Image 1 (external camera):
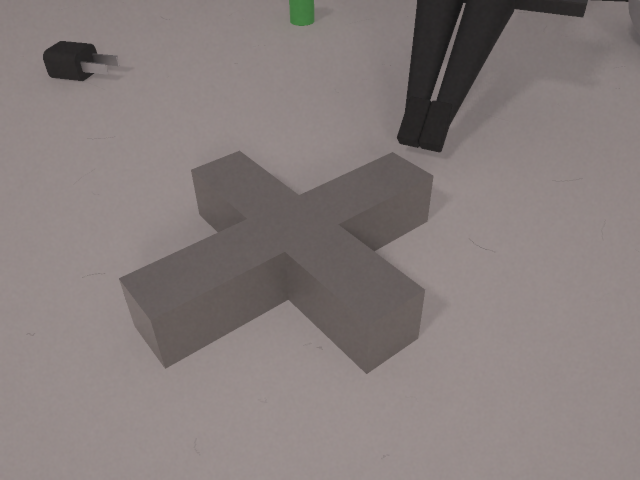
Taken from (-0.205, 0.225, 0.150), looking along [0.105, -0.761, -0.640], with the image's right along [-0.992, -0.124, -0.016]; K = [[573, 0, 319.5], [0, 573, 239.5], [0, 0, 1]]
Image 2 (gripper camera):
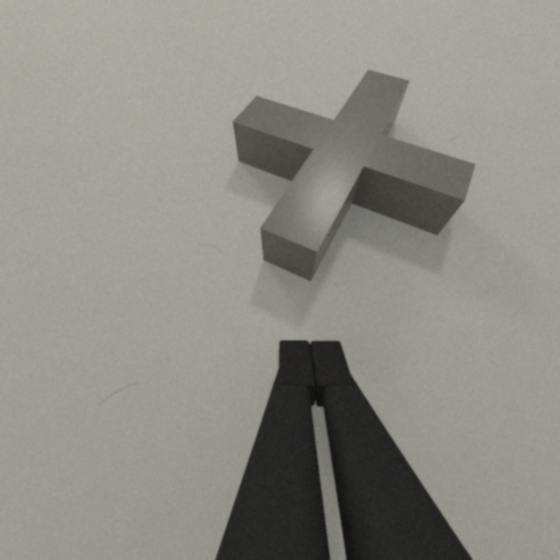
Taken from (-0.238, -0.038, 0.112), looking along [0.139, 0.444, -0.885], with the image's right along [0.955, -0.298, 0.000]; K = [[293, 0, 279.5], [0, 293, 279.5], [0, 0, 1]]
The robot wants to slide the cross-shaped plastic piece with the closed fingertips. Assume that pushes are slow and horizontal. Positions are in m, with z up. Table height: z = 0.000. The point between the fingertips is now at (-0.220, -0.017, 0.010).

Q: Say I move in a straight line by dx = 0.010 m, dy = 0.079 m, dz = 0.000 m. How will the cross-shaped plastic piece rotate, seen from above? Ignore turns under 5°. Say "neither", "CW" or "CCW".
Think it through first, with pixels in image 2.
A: The push goes from (309, 349) to (272, 185).
In image 2, it goes mostly up.
The center of mass is at (343, 162).
The push's line passes left of the center of mass.
Pushing up, left of the center of mass, turns it clockwise.
Answer: CW
